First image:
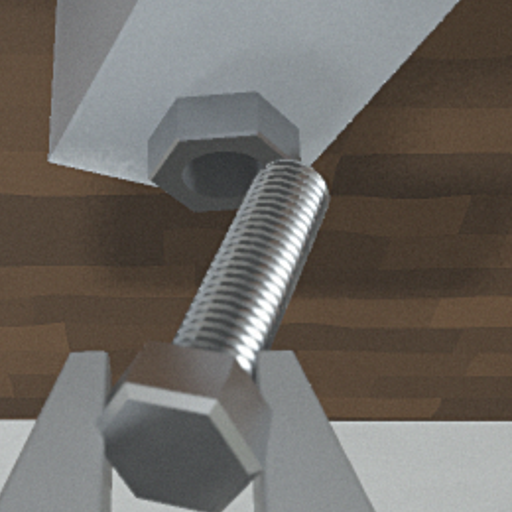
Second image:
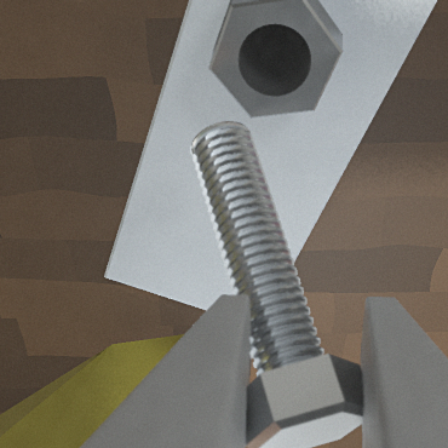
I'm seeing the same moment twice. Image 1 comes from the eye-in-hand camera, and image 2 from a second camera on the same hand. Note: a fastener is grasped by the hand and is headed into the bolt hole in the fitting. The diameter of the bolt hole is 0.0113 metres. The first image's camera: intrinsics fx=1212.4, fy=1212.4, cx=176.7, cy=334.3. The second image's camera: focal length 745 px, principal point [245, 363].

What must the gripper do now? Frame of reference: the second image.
Tilt the fastener's back end 22° left and 20° to the near side, pivoting on its leading end. Shift the fastener 0.0064 m right and 0.0101 m to the near side. Then guide it straight in.
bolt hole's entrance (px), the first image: [223, 175]
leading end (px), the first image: [291, 191]
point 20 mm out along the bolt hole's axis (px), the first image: [227, 305]
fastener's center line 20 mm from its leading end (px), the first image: [249, 283]
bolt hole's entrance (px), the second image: [274, 61]
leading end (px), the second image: [220, 141]
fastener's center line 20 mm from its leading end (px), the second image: [254, 249]
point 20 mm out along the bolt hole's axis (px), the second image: [267, 126]
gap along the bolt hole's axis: 0.0084 m
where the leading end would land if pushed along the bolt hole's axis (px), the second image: [225, 114]
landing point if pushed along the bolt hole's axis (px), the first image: [289, 136]
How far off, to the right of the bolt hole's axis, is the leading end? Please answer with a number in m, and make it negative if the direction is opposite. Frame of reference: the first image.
0.0088
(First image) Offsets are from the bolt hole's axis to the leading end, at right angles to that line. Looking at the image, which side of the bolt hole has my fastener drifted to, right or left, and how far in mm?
Right, 8.8 mm
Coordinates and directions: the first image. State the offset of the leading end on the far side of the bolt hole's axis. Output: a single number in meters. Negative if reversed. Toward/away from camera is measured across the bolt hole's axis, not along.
-0.0082
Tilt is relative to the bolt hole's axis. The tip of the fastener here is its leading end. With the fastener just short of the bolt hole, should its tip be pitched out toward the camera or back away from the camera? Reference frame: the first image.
Out toward the camera
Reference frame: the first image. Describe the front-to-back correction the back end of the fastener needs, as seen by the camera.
Leaning away from the camera
